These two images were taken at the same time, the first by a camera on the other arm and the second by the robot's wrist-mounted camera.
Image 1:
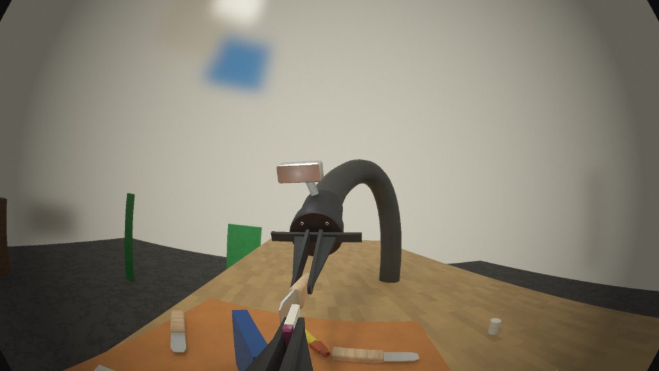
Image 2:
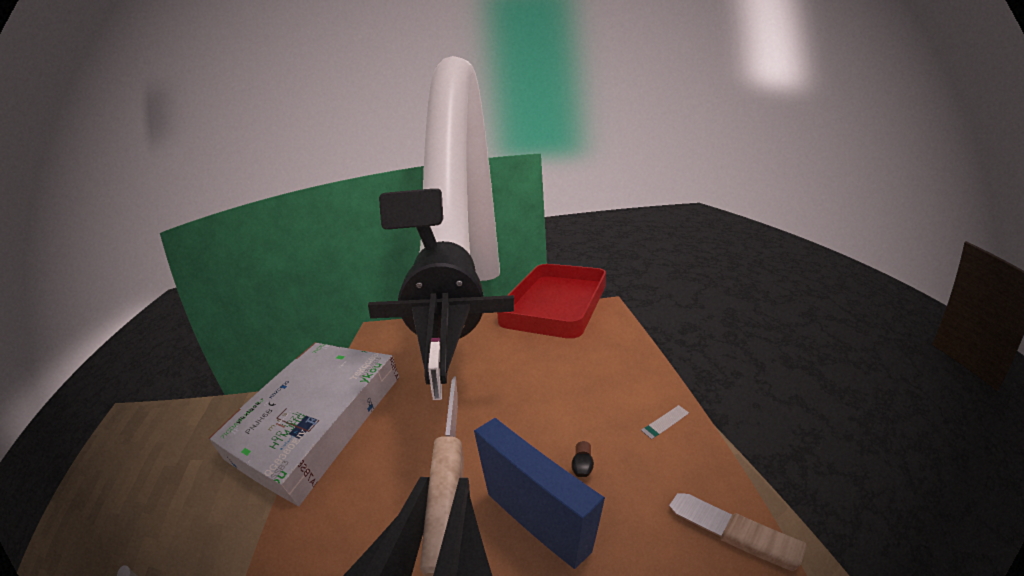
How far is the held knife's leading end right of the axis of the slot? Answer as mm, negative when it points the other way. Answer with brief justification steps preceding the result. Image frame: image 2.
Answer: Tip at (455, 385), slot at (435, 384)
Gap along the axis ≈ 0.7 mm
Pushed straight in, it lands at (455, 384)
Its miss has a component of 20.6 px right
Scale that way ≈ 1.71 px/mm
Offset = 20.6 / 1.71 = 12.0 mm
Answer: 12.0

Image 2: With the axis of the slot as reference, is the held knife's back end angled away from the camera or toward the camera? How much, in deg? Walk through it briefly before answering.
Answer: Tip at (455, 385)
50 mm back along its center line: (449, 452)
If it were straight, that would be at (457, 447)
The difference has a component of 6.0 px away from the camera
At about 1.38 px/mm, that's 6.0 / 1.38 = 4.3 mm
Its back end leans asin(4.3 / 50) = 5° that way, so its tip points toward the camera
Answer: 5° away

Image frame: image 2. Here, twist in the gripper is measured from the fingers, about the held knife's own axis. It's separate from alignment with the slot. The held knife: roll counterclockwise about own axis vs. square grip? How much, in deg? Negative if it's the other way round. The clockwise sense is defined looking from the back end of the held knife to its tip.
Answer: -2

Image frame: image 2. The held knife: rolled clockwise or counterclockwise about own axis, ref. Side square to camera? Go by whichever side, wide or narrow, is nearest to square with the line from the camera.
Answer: Counterclockwise

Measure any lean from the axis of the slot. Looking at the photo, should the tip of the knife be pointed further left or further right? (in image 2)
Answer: It should be pointed further left.

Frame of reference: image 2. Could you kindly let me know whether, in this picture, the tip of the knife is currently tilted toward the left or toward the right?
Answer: The tip is tilted toward the right.
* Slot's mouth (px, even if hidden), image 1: (296, 319)
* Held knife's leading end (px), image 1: (280, 318)
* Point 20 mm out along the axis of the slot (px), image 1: (300, 307)
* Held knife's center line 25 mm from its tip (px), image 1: (289, 307)
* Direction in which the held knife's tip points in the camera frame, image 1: [-0.09, -0.17, -0.98]
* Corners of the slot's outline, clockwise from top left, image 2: (430, 369), (435, 369), (439, 398), (434, 398)
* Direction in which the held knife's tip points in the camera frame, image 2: [-0.06, -0.44, 0.90]
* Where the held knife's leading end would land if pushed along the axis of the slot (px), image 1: (280, 319)

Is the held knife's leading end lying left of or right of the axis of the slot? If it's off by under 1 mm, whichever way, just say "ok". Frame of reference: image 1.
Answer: Left

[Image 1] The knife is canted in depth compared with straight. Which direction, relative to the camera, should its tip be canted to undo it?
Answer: Away from the camera

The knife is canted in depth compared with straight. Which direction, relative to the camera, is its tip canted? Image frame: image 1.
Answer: Toward the camera
